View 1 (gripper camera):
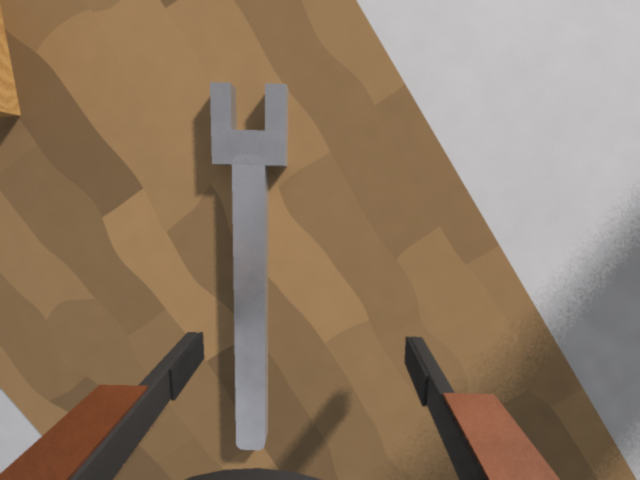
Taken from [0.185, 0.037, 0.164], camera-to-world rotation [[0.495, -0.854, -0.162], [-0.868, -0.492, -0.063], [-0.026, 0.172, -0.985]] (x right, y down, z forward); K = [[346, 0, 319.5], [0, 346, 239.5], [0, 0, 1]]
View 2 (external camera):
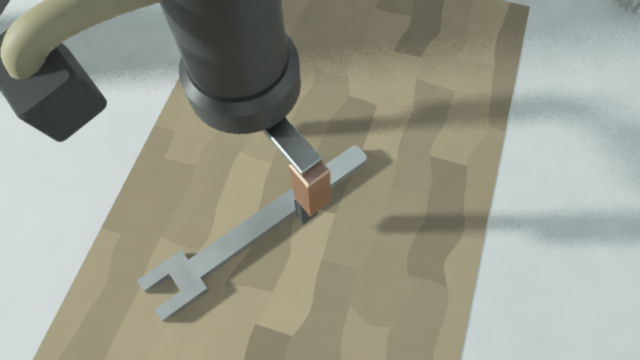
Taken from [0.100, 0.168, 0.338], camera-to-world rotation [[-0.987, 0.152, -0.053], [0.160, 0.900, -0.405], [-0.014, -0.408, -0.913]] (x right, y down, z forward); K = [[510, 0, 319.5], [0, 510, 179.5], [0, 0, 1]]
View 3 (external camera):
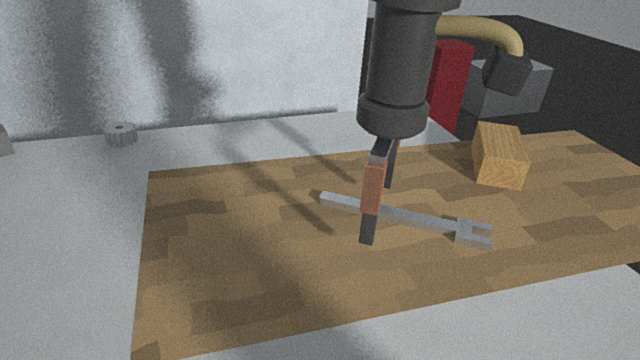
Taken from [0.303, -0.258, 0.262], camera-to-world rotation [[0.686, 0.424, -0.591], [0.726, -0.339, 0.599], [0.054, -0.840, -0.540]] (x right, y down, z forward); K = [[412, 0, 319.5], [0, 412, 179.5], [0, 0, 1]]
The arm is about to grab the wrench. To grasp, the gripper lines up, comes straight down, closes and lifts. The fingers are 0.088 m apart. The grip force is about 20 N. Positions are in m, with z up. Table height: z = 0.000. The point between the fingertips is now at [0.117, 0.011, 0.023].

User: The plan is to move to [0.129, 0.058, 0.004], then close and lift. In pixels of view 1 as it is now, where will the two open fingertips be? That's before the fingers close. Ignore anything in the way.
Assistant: [140, 259] and [323, 262]

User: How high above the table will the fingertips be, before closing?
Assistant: 0.004 m

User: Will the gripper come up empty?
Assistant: No.
